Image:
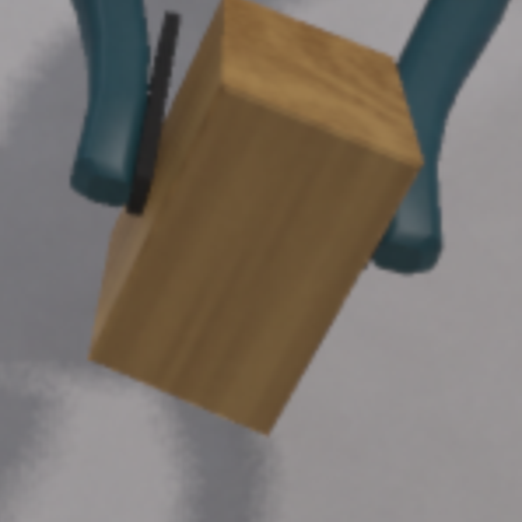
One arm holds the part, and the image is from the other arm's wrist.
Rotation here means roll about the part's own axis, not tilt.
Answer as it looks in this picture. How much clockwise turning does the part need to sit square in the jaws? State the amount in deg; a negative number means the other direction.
-10.5
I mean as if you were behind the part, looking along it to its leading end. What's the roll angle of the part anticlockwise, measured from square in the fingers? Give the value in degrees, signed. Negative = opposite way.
10.5
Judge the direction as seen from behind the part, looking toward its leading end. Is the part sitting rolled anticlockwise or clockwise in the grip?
Anticlockwise
